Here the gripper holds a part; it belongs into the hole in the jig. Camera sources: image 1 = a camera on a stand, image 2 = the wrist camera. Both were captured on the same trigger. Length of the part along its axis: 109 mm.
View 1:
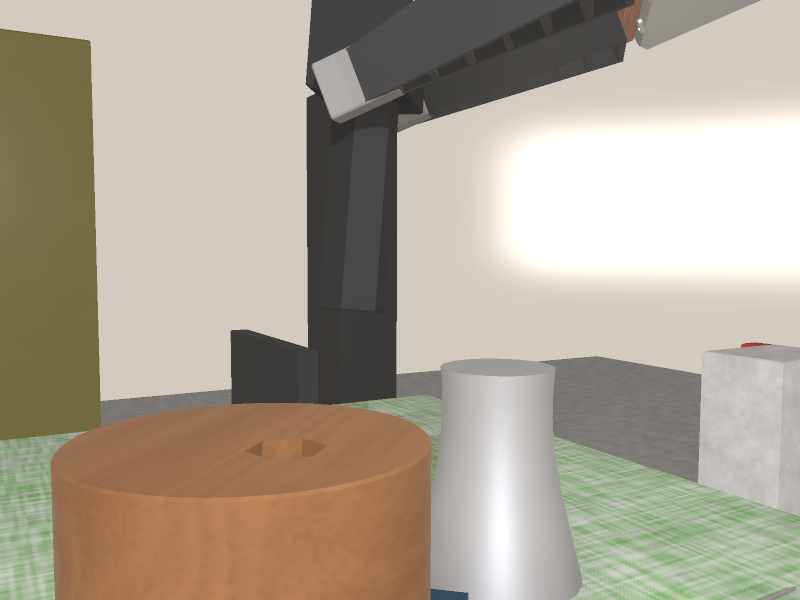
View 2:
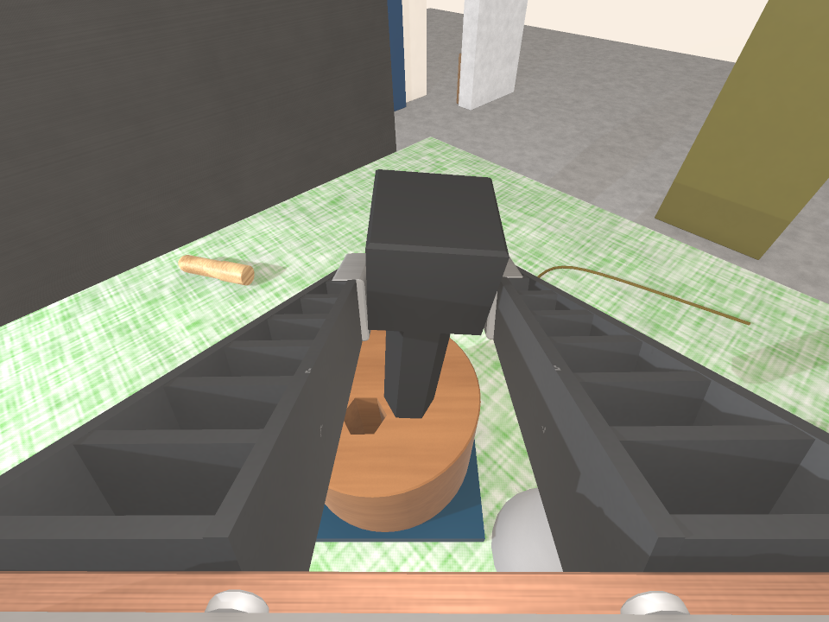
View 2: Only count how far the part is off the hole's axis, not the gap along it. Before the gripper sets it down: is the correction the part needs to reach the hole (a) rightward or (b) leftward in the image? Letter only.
b
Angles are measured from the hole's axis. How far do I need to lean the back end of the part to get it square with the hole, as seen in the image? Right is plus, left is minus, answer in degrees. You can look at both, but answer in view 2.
-5°
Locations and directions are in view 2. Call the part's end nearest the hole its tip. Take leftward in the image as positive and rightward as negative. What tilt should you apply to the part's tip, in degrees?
-5°
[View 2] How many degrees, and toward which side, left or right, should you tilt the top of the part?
5 degrees, left
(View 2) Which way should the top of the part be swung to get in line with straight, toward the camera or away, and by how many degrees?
Away from the camera, 4°
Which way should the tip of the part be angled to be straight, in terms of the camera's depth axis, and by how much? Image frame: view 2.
Toward the camera, 4°
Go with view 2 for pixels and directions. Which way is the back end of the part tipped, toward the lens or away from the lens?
Toward the lens
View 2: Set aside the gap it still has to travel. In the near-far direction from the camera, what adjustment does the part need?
Move it farther from the camera.
